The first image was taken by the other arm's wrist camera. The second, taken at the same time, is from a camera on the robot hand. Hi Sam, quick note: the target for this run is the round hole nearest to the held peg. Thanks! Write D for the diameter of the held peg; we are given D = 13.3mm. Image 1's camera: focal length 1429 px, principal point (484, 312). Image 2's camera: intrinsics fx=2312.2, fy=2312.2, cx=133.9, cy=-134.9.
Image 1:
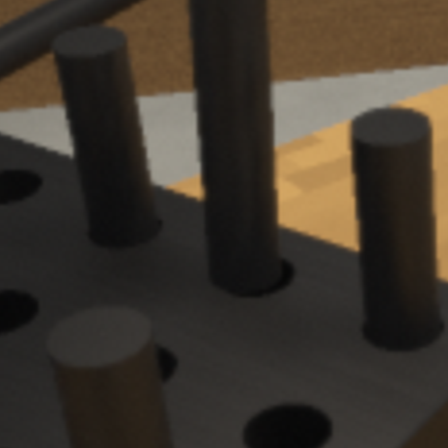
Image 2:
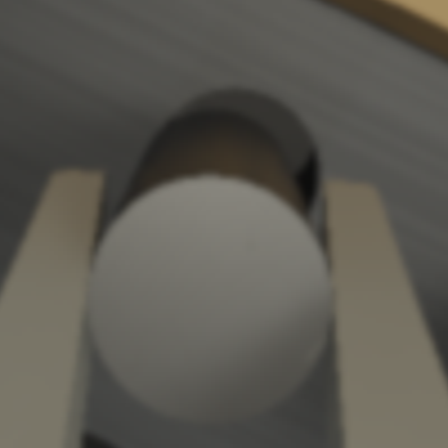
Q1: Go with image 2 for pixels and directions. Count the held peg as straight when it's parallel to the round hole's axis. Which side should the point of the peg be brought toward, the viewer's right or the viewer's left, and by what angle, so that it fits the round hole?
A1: The viewer's right, 2°
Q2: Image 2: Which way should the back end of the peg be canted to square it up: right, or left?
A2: It should be canted left.
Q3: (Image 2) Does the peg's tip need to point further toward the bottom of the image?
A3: No
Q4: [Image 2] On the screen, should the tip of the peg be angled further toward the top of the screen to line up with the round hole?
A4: Yes
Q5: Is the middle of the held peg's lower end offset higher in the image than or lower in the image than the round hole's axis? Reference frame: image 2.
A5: lower
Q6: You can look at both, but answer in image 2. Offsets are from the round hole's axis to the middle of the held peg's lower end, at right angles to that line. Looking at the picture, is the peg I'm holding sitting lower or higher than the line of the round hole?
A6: lower
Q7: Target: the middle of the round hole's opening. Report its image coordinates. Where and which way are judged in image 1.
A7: (256, 275)
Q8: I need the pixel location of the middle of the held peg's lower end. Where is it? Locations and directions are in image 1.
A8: (245, 275)
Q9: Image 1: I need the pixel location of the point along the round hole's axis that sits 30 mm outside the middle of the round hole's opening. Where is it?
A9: (237, 132)
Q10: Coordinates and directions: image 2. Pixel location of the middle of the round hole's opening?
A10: (235, 172)
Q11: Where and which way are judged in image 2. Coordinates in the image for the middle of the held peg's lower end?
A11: (213, 187)
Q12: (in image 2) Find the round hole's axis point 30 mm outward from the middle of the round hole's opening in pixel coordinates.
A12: (221, 242)
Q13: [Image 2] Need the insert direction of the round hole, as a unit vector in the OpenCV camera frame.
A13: [0.08, -0.04, 1.00]
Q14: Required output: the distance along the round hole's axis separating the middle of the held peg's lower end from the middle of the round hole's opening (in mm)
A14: 0.8 mm
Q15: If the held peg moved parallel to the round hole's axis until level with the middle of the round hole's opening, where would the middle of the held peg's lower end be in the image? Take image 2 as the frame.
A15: (214, 185)
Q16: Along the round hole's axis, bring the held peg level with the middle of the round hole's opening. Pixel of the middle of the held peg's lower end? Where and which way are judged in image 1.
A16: (245, 278)
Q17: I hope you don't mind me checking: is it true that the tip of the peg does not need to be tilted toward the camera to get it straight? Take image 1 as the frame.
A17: Yes
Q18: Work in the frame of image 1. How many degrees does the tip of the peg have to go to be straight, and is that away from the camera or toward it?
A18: 4°, away from the camera
